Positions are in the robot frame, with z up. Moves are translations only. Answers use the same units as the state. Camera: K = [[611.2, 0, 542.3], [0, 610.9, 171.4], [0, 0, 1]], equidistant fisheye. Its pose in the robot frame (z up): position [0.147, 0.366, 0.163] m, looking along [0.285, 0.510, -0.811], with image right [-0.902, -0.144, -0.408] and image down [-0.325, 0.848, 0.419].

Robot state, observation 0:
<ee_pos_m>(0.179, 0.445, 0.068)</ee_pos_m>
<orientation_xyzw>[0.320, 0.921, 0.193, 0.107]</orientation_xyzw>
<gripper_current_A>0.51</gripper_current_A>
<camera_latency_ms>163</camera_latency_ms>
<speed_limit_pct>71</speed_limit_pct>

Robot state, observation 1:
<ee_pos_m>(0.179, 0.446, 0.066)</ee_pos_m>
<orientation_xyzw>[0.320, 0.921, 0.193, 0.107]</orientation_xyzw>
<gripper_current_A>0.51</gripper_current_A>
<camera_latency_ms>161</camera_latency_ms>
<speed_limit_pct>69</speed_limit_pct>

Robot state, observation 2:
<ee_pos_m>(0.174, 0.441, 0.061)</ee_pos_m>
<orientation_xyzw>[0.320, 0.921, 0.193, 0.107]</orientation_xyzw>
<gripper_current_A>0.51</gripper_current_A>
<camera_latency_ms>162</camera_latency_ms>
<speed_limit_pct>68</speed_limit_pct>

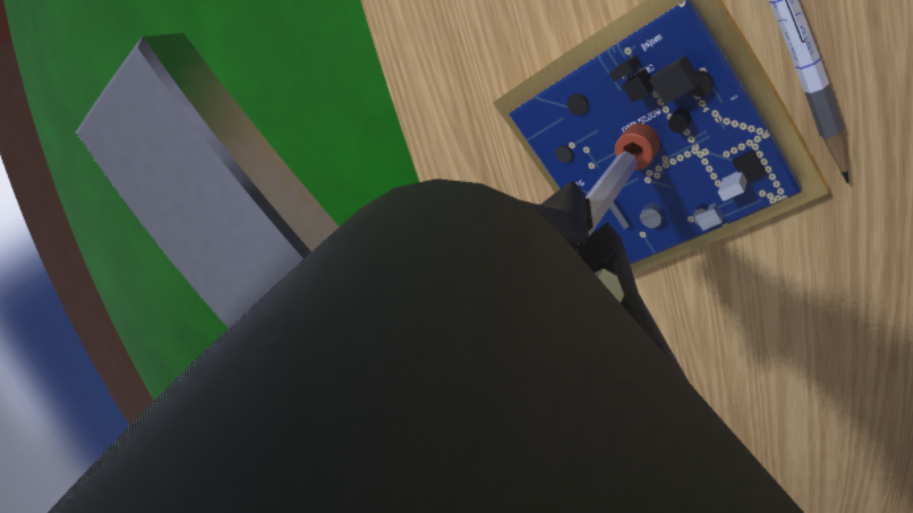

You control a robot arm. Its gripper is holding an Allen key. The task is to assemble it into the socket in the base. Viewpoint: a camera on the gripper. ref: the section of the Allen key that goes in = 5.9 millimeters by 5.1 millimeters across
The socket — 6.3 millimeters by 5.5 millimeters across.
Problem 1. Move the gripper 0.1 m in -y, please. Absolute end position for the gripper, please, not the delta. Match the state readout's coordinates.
(0.174, 0.341, 0.061)
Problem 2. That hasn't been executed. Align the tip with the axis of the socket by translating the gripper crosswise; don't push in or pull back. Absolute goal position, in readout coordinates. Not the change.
(0.174, 0.441, 0.061)
